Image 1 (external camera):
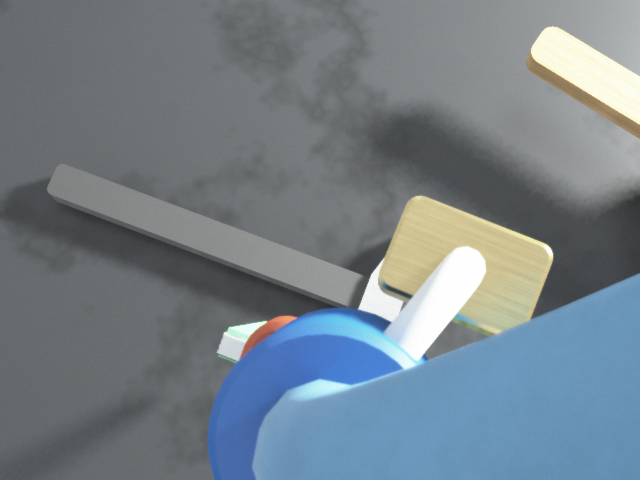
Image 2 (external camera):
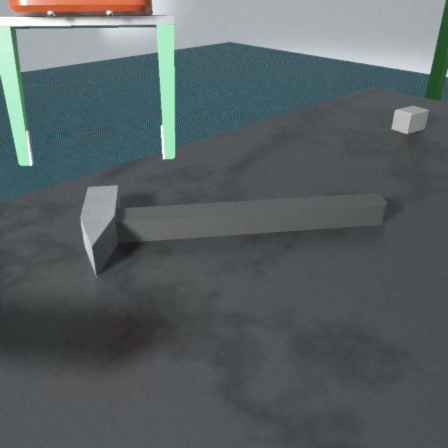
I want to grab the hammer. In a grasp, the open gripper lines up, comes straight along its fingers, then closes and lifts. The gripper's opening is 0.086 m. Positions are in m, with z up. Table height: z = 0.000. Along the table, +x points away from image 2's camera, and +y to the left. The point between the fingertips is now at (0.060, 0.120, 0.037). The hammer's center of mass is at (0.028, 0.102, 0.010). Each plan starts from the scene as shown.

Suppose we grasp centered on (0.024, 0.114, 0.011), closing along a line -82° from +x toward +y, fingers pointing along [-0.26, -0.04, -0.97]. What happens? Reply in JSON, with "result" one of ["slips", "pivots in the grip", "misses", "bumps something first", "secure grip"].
{"result": "bumps something first"}

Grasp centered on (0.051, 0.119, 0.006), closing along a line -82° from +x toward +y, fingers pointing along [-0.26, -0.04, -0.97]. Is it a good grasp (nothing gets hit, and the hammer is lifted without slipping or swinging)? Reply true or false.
true

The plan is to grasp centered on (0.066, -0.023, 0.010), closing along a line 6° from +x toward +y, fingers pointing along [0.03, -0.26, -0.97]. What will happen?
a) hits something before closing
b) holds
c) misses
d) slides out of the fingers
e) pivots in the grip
e

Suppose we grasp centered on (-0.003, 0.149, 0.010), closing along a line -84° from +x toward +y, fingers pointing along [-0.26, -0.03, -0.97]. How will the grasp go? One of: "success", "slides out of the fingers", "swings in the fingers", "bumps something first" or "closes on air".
bumps something first

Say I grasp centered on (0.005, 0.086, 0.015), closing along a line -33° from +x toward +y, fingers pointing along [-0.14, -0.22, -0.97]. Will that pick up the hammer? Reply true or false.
false

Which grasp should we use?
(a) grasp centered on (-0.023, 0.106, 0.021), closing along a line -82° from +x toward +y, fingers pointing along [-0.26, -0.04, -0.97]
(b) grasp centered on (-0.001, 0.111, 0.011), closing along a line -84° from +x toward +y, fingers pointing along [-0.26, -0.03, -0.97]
(b)
